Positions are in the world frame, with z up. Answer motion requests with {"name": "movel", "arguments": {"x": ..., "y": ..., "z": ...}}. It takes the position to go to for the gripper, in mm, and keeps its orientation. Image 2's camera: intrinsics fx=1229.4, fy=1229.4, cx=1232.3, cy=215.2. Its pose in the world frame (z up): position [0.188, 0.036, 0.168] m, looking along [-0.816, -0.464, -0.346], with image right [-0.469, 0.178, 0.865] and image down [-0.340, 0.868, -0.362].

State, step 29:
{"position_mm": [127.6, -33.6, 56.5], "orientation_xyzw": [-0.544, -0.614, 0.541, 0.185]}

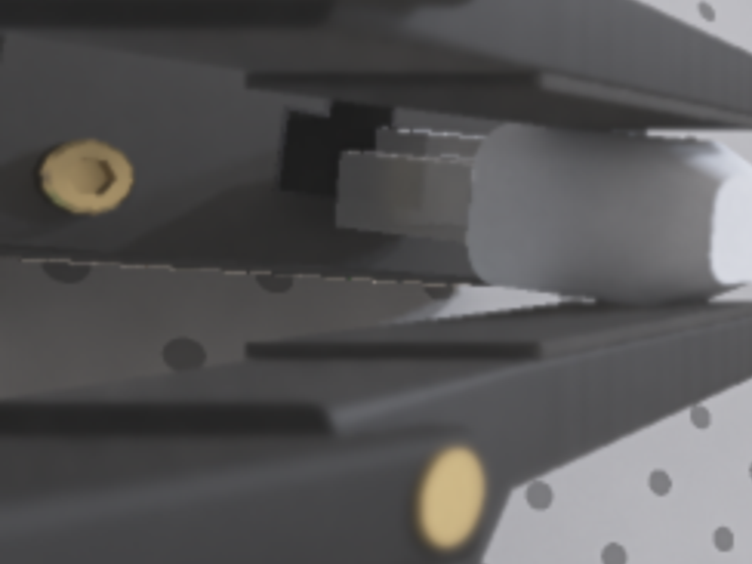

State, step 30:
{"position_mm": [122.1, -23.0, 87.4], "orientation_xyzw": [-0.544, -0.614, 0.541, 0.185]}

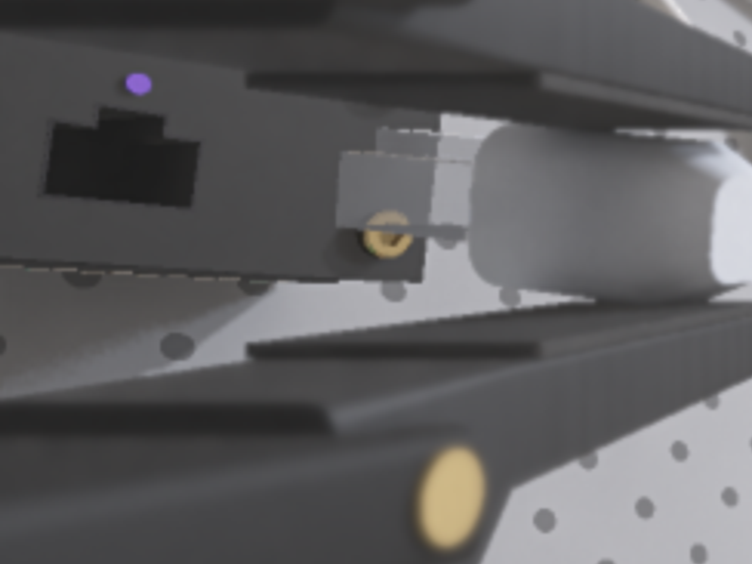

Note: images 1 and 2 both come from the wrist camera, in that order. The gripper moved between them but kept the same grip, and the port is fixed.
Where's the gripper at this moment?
[122.1, -23.0, 87.4]

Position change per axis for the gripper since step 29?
[-5.5, 10.6, 30.9]

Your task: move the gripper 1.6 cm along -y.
{"name": "movel", "arguments": {"x": 122.1, "y": -39.0, "z": 87.4}}
